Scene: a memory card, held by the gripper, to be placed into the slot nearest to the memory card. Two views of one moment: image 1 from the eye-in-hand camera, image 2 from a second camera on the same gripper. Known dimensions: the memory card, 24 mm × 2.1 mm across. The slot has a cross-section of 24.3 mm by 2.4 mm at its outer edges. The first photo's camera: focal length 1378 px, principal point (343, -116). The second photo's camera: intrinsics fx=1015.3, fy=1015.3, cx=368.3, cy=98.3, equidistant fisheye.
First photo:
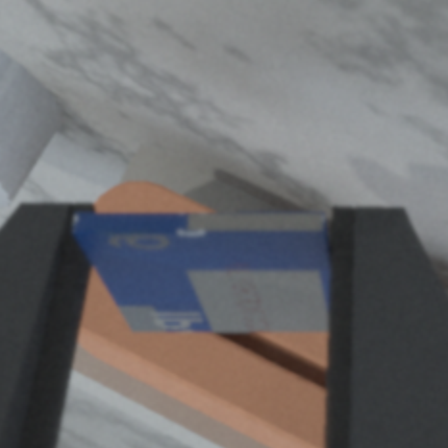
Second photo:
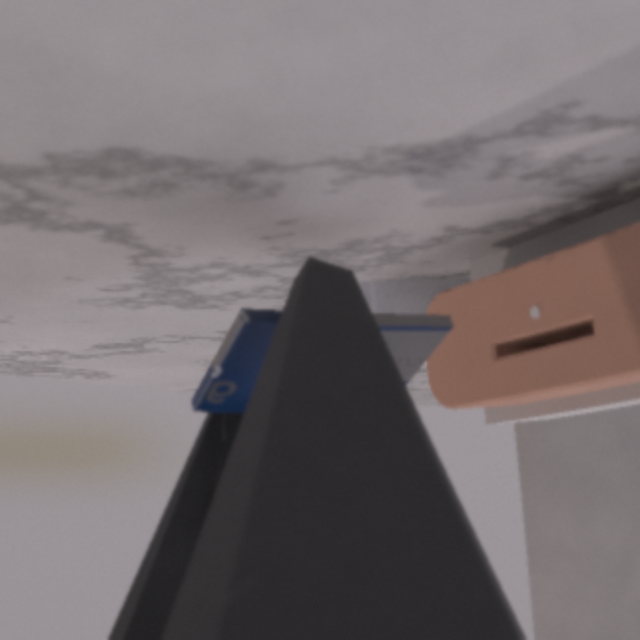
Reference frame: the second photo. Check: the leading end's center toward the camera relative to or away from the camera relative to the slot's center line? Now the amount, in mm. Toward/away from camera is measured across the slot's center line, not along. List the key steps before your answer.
The second photo: leading end at (417, 365), slot at (539, 339)
The first photo: leading end at (237, 323), slot at (282, 356)
Let g be the gap along the axis, d the offset away from the second photo's camera, and s the offset downward in the second photo
s ≈ 3.5 mm
In the second photo it looks 18.4 mm out along the axis: 0.75 g + 0.66 d - 0.01 s = 18.4
In the first photo it looks -4.4 mm across the axis (right is positive): -0.71 d - 0.71 s = -4.4
Solving: g = 22.2 mm, d = 2.7 mm
Answer: away, 2.7 mm
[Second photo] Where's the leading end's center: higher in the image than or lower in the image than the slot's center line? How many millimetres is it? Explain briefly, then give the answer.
Leading end at (417, 365), slot at (539, 339)
Gap along the axis ≈ 22.1 mm
Pushed straight in, it lands at (528, 361)
Its miss has a component of 21.3 px down in the image
Scale that way ≈ 6.11 px/mm
Offset = 21.3 / 6.11 = 3.5 mm
Answer: lower, 3.5 mm
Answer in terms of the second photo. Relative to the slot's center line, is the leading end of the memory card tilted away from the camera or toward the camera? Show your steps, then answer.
Leading end at (417, 365)
30 mm back along its center line: (228, 363)
If it were straight, that would be at (234, 367)
The difference has a component of 6.0 px away from the camera
At about 2.97 px/mm, that's 6.0 / 2.97 = 2.0 mm
Its tail end leans asin(2.0 / 30) = 4° that way, so its leading end points toward the camera
Answer: toward
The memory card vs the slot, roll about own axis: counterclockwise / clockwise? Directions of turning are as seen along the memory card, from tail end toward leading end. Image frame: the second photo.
counterclockwise
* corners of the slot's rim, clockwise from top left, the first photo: (204, 306), (372, 389), (364, 407), (195, 323)
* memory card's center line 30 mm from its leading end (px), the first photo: (201, 229)
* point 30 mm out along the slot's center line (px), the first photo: (271, 292)
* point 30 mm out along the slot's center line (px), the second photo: (382, 342)
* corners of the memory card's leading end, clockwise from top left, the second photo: (450, 314), (455, 326), (386, 410), (382, 399)
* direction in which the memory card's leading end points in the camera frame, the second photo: [0.88, 0.12, 0.45]
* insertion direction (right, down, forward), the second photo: [0.85, 0.12, 0.51]
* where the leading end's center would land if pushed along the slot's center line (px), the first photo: (249, 367)
